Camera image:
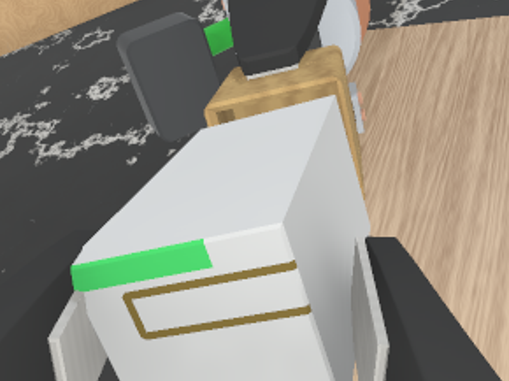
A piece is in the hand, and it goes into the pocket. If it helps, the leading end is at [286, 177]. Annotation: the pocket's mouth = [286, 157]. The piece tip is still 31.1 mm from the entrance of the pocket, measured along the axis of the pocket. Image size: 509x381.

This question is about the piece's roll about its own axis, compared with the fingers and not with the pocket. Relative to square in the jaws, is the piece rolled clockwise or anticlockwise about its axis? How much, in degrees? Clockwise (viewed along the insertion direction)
Anticlockwise, 18.5°
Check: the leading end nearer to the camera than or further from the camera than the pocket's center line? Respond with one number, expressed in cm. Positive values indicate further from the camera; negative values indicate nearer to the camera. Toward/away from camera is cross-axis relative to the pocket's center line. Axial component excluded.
-0.70
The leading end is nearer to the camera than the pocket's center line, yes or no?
Yes
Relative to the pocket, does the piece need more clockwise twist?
Yes.
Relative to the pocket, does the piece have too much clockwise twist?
No.
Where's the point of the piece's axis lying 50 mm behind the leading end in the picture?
[232, 292]
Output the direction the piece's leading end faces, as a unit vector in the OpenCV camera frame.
[0.17, -0.44, 0.88]
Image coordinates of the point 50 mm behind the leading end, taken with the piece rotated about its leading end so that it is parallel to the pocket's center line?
[262, 297]
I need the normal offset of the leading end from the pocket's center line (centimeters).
0.71 cm
